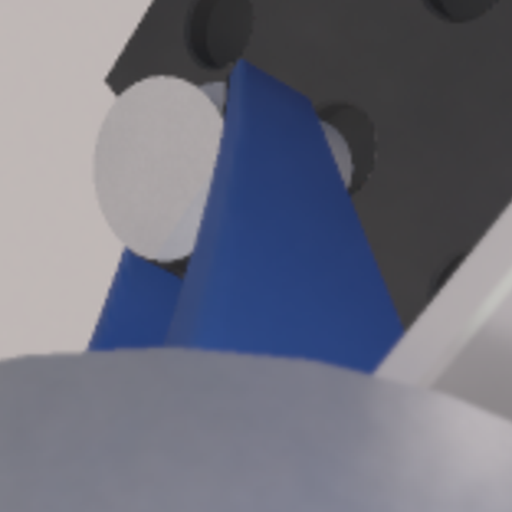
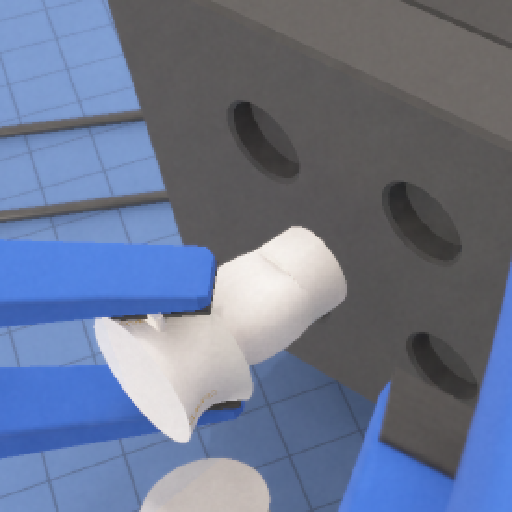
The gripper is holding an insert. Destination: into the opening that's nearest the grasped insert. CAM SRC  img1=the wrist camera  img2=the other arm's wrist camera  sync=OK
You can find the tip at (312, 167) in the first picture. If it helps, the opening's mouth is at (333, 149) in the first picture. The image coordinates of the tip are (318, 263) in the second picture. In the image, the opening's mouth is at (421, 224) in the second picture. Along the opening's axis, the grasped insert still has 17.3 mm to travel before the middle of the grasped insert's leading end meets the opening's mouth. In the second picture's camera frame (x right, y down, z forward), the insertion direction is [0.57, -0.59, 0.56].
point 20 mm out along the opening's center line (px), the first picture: (263, 138)
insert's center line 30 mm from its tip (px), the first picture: (198, 168)
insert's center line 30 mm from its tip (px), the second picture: (182, 353)
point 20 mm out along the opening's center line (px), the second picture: (347, 287)
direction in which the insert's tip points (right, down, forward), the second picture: [0.67, -0.53, 0.53]
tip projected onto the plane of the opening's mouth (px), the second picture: (381, 211)
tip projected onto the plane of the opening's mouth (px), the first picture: (372, 176)
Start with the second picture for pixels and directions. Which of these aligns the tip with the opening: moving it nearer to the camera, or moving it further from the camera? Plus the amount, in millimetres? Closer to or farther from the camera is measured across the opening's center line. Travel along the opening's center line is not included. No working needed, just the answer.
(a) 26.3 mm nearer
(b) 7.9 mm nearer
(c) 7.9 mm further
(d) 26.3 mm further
b
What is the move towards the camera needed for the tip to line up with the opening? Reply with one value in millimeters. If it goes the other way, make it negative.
7.9
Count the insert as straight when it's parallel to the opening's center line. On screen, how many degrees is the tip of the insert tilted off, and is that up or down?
6°, down
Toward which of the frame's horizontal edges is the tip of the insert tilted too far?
Toward the bottom edge
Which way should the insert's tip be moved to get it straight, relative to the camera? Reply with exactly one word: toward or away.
away
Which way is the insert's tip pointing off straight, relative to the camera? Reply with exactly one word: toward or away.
toward
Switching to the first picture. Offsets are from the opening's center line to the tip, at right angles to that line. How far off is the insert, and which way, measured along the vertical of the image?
3.7 mm toward the bottom
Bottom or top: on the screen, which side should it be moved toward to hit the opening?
top
